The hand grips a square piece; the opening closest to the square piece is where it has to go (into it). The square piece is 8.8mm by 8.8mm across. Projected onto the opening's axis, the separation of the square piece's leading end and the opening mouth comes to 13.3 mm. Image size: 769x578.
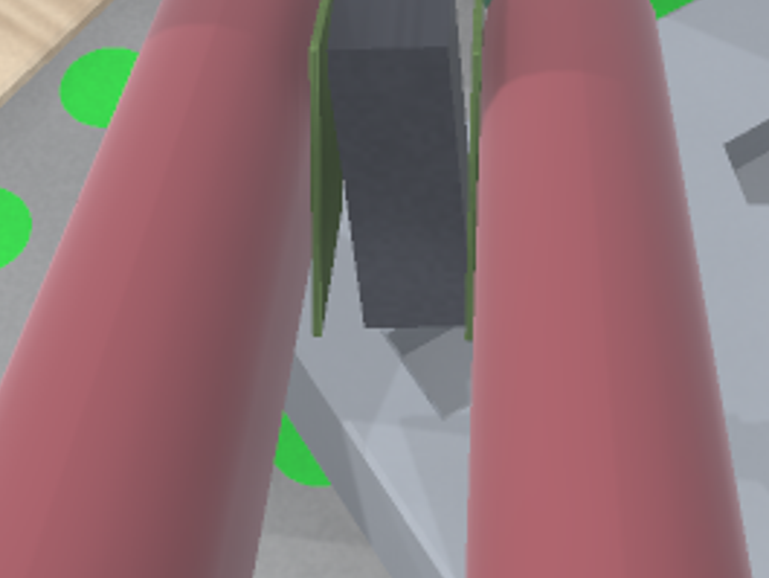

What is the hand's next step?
Tilt the square piece's back end 4° right and 14° to the near side, pivoting on its tip. Roll it 34° counterclockwise, as seen from its back end. Move the square piece 3.3 mm right and 1.7 mm to the far side. Then push it straight in.

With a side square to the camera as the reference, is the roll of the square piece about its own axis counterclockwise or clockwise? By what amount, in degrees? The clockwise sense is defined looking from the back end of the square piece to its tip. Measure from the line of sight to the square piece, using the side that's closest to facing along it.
clockwise, 8°
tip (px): (421, 287)
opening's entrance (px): (461, 346)
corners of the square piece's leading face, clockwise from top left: (372, 249), (477, 247), (473, 326), (364, 328)
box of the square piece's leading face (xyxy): [364, 247, 477, 328]
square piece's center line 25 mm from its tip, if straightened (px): (418, 112)
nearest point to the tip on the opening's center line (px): (462, 268)
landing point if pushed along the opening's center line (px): (423, 363)
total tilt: 14°
